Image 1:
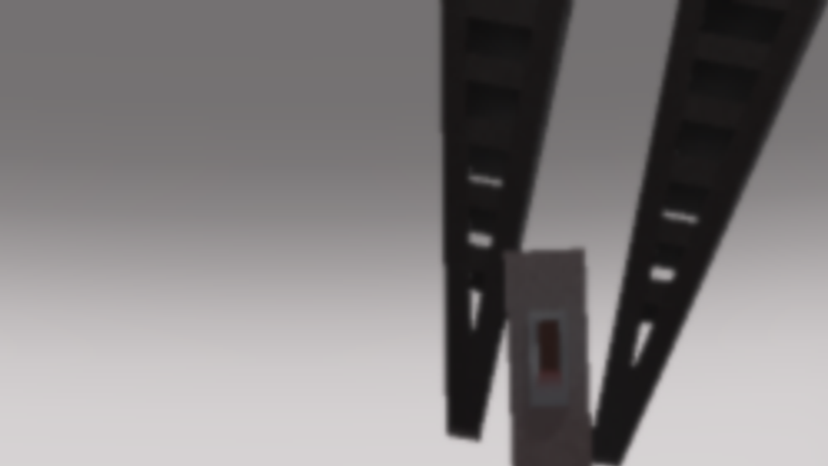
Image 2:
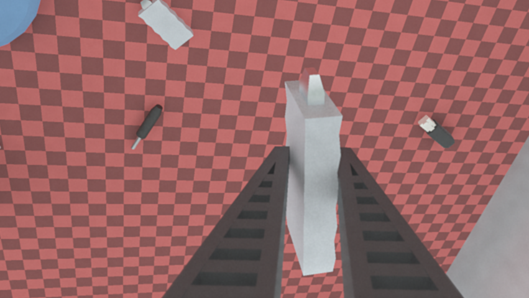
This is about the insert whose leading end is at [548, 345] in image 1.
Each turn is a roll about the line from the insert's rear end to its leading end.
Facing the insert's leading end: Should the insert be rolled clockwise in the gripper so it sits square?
Yes
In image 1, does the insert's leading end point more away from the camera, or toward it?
Toward
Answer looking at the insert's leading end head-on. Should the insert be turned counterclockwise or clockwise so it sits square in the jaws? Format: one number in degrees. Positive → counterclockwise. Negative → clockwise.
-13.3
